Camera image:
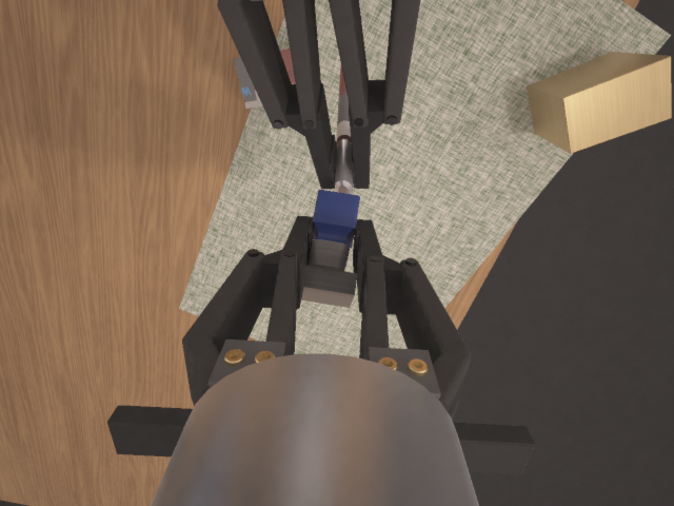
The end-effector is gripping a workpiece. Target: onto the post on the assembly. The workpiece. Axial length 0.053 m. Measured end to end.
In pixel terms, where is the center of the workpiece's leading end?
(338, 205)

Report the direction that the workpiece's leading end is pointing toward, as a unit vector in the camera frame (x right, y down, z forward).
[0.16, -0.94, 0.29]

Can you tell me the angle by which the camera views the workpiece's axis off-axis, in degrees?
66°

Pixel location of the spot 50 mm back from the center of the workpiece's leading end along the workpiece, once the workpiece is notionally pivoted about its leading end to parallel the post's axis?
(333, 293)

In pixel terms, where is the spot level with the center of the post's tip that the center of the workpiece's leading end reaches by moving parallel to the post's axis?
(339, 189)

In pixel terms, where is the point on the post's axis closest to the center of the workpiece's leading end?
(343, 207)

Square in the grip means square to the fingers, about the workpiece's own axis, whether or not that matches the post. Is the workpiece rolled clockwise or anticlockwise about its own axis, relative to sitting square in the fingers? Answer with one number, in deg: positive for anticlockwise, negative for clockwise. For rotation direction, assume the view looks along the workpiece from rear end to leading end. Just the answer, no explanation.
0

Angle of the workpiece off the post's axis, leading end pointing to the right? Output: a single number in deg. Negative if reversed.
6

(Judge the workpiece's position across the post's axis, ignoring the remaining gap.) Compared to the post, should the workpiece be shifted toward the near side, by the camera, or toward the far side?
Toward the far side, 3 mm.

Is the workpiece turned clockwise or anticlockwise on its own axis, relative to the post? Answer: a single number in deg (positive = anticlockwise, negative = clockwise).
-9

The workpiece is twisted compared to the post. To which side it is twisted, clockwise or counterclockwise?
Clockwise
